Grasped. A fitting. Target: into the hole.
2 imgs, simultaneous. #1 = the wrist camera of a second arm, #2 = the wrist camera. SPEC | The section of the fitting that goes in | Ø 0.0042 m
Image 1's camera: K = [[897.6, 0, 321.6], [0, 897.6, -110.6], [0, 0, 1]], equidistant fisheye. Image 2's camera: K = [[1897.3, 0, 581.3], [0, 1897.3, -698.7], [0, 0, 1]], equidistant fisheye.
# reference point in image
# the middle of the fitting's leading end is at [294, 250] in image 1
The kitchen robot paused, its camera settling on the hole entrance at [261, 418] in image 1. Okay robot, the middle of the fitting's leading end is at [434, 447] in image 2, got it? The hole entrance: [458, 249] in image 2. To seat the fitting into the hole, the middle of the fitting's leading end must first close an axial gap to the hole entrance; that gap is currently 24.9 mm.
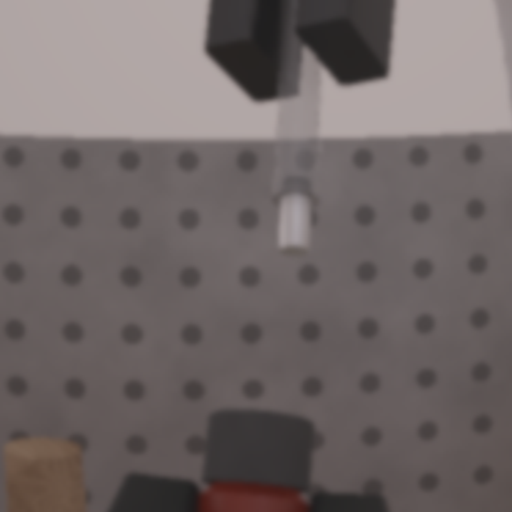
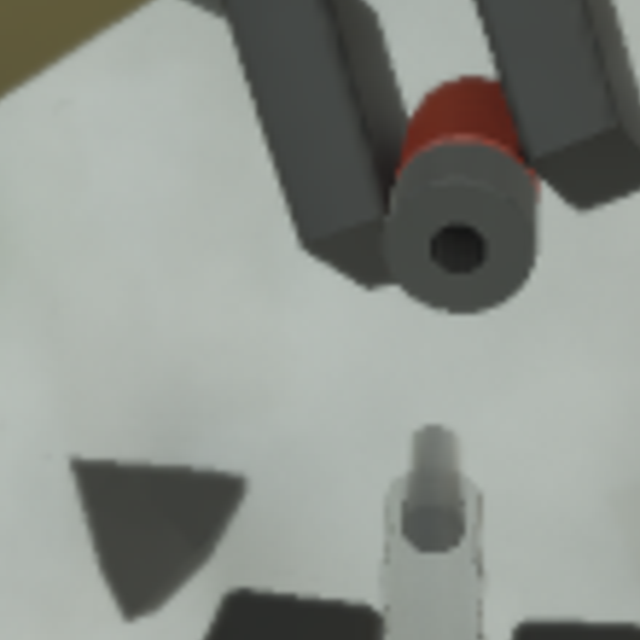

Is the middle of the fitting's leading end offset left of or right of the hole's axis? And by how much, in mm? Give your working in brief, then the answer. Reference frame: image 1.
Tip at [294, 250], hole at [261, 418]
Gap along the axis ≈ 24.9 mm
Pushed straight in, it lands at [279, 426]
Its miss has a component of 18.5 px right
Scale that way ≈ 8.11 px/mm
Offset = 18.5 / 8.11 = 2.3 mm
Answer: right, 2.3 mm
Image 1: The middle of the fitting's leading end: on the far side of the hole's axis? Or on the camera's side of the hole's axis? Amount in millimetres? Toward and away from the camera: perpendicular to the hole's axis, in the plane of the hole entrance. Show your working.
Image 1: tip at [294, 250], hole at [261, 418]
Image 2: tip at [434, 447], hole at [458, 249]
Let g be the gap along the axis, d the offset away from image 1's camera, and s the offset to the right in image 1
s ≈ 2.3 mm
In image 1 it looks 23.8 mm out along the axis: 0.98 g - 0.18 d = 23.8
In image 2 it looks 15.1 mm out along the axis: 0.43 g + 0.76 d + 0.49 s = 15.1
Solving: g = 25.1 mm, d = 4.2 mm
Answer: far side, 4.2 mm
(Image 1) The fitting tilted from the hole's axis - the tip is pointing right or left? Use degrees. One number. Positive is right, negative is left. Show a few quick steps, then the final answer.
Tip at [294, 250]
30 mm back along its center line: [299, 75]
If it were straight, that would be at [308, 70]
The difference has a component of 8.5 px left
At about 6.43 px/mm, that's 8.5 / 6.43 = 1.3 mm
Its rear end leans asin(1.3 / 30) = 2° that way, so its tip points right
Answer: 2
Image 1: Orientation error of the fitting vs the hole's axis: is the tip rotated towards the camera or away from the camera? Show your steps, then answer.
Tip at [294, 250]
30 mm back along its center line: [299, 75]
If it were straight, that would be at [308, 70]
The difference has a component of 5.2 px away from the camera
At about 3.42 px/mm, that's 5.2 / 3.42 = 1.5 mm
Its rear end leans asin(1.5 / 30) = 3° that way, so its tip points towards the camera
Answer: towards
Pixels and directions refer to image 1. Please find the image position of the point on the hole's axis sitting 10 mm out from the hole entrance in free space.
[268, 343]
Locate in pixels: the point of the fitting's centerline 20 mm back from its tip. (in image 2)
[432, 607]
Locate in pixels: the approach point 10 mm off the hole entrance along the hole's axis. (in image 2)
[450, 300]
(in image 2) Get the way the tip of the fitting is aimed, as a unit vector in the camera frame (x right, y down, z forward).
[-0.06, 0.04, 1.00]
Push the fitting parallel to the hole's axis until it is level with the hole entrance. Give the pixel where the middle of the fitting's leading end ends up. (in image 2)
[456, 300]
